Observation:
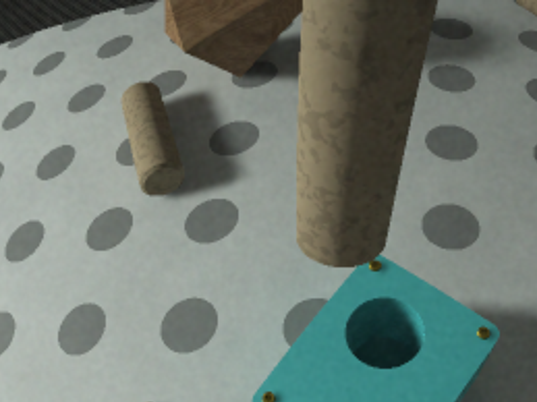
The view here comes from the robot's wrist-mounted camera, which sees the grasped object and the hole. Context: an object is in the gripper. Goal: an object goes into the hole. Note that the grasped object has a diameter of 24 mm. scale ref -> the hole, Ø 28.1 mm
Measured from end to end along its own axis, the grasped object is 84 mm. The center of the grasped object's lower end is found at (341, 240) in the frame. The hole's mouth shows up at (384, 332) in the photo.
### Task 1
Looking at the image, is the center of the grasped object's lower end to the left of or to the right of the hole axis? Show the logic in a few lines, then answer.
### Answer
Tip at (341, 240), hole at (384, 332)
Gap along the axis ≈ 52.2 mm
Pushed straight in, it lands at (349, 321)
Its miss has a component of 35.2 px left
Scale that way ≈ 2.83 px/mm
Offset = 35.2 / 2.83 = 12.4 mm
Answer: Left
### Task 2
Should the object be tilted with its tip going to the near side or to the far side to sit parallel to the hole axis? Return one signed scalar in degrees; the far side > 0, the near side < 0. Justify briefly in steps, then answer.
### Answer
If it were straight, the object would be seen about 34° from end-on
It's seen about 45° from end-on
Its rear end leans 45 - 34 = 11° to the far side, so its tip points to the near side
Answer: 11
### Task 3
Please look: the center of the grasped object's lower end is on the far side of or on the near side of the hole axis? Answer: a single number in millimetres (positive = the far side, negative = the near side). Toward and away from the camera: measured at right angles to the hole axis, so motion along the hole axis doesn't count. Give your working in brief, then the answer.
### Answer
Tip at (341, 240), hole at (384, 332)
Gap along the axis ≈ 52.2 mm
Pushed straight in, it lands at (349, 321)
Its miss has a component of 12.3 px to the far side
Scale that way ≈ 2.53 px/mm
Offset = 12.3 / 2.53 = 4.9 mm
Answer: 4.9
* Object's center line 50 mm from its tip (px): (359, 78)
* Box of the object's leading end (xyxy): [303, 215, 378, 267]
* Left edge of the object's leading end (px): (303, 239)
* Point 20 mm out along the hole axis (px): (386, 306)
